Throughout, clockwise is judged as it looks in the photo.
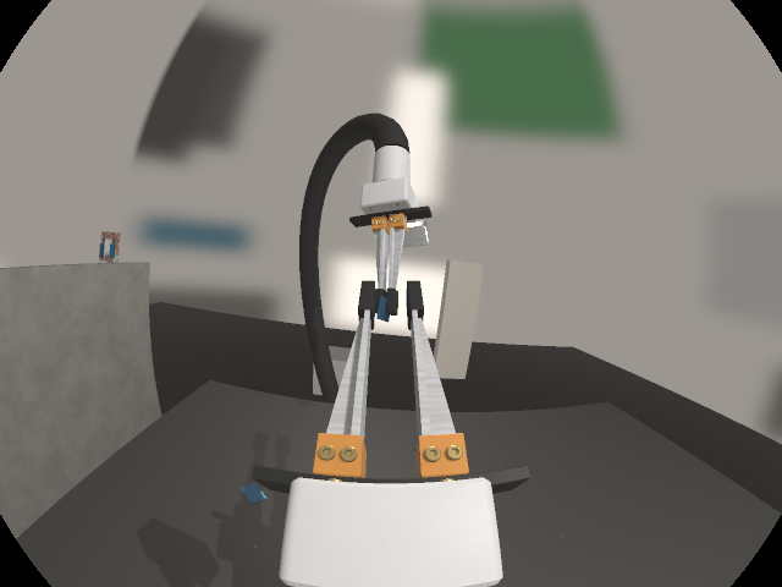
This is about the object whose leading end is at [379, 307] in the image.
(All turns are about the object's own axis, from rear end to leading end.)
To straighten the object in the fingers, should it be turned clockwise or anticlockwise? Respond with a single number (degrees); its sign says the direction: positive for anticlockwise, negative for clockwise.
9
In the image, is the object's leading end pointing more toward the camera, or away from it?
toward
